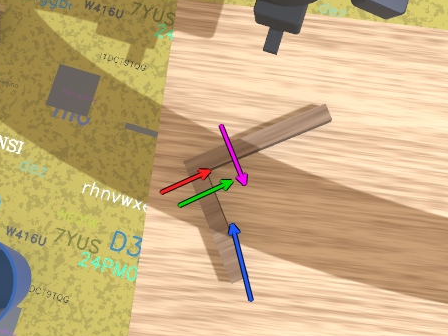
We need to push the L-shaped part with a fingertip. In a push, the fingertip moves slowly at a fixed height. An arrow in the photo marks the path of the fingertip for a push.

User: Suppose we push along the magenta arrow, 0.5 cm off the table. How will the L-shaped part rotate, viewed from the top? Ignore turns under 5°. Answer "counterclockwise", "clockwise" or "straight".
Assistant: straight
